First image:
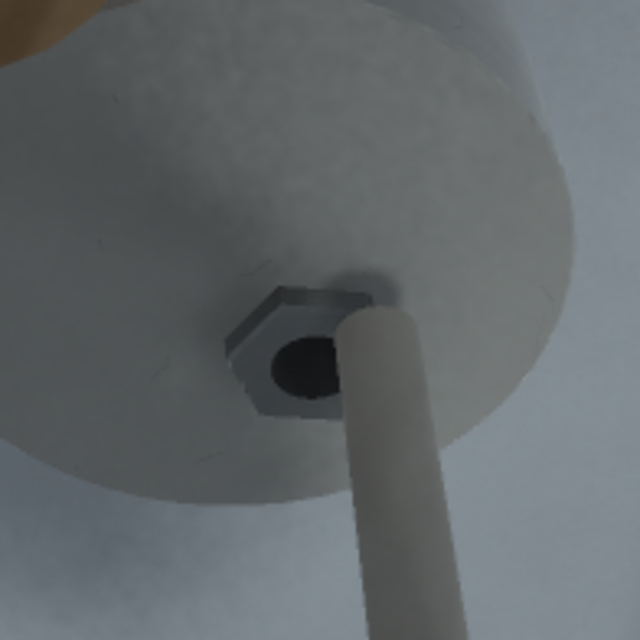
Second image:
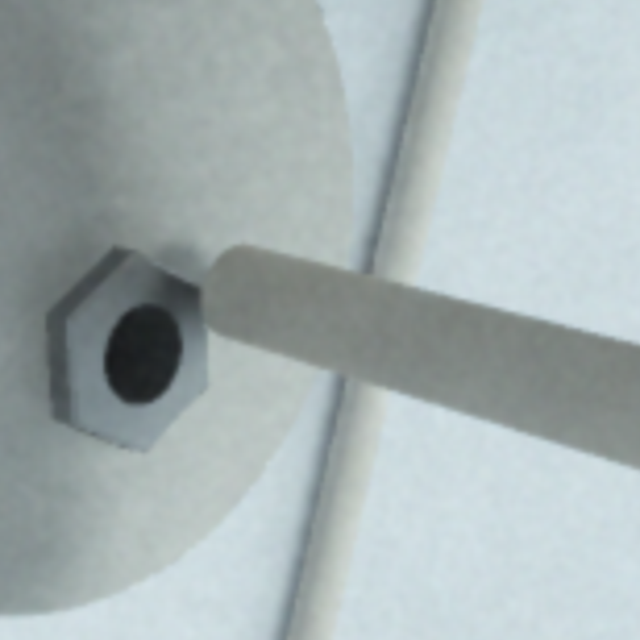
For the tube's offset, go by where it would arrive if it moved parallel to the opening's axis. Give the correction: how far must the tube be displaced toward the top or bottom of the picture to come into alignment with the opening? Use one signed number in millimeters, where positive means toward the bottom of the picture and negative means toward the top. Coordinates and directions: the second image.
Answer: +5.8 mm
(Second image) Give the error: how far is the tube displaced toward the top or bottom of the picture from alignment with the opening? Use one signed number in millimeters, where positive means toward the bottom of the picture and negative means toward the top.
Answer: -5.8 mm
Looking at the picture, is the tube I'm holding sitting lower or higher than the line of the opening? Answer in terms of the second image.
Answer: higher
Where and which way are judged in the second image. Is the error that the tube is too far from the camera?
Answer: Yes
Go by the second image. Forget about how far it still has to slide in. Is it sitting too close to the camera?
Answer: No
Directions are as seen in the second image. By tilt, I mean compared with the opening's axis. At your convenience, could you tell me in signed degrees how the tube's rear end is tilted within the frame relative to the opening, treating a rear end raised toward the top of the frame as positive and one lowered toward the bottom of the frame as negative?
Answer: -4°
